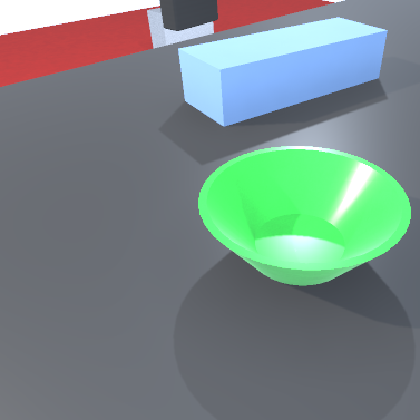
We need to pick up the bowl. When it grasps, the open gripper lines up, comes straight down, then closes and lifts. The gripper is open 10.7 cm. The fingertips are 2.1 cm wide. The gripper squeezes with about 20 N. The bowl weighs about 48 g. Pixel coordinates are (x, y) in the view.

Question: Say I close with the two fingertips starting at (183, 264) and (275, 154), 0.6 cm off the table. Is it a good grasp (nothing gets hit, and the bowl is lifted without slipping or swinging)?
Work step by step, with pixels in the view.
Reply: Way in: clear.
The fingers overlap it by 2.5 cm from their tips.
They meet a corner or a slope.
That's too steep for friction to hold.
Answer: No.
